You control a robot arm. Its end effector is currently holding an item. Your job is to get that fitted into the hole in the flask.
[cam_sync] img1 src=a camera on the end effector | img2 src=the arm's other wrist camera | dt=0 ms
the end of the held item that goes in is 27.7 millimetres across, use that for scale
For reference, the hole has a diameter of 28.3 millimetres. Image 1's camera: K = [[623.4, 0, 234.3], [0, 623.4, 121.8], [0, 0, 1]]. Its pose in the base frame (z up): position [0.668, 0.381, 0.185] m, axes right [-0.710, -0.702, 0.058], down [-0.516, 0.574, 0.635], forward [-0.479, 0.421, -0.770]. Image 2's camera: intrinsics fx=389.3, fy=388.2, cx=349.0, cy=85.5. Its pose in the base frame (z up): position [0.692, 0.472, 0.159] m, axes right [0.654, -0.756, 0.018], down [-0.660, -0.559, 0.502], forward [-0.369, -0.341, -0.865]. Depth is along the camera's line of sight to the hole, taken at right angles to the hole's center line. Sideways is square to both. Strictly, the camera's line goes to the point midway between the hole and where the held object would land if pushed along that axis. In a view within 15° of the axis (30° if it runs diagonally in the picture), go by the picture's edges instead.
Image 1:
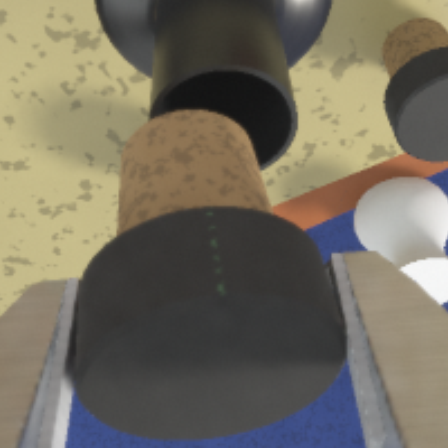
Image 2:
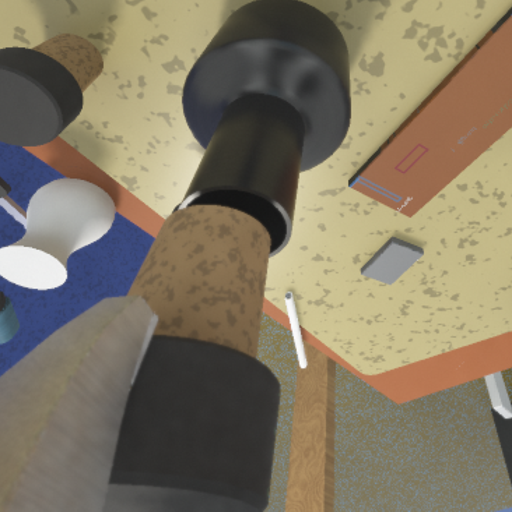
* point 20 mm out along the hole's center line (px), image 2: (214, 298)
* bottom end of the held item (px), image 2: (217, 238)
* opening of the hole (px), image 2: (234, 227)
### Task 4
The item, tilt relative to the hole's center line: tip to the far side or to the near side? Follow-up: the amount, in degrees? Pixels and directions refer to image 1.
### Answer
1 degree to the near side
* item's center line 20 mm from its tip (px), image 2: (189, 328)
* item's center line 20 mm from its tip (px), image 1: (198, 242)
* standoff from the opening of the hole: 9.5 mm
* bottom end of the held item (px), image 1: (187, 161)
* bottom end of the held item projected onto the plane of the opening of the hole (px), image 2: (227, 208)
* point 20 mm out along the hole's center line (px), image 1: (228, 197)
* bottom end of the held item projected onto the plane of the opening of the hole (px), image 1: (187, 129)
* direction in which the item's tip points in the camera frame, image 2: [-0.01, -0.58, 0.82]
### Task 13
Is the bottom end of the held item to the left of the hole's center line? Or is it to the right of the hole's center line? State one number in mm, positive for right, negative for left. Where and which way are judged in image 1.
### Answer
-7.4
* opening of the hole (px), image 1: (223, 126)
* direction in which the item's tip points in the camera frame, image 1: [-0.15, -0.64, 0.75]
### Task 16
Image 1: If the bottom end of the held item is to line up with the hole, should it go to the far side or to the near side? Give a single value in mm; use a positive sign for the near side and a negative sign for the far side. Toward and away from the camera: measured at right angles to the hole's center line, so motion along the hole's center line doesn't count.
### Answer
0.5
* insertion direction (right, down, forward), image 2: [-0.02, -0.50, 0.86]
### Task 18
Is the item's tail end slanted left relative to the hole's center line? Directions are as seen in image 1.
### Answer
no
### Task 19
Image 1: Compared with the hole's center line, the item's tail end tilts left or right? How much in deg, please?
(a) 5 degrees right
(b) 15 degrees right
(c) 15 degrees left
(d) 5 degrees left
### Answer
a
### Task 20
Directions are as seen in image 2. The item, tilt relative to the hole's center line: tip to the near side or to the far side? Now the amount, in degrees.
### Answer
5 degrees to the near side
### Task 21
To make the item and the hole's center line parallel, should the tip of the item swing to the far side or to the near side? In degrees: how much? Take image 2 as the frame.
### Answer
5 degrees to the far side
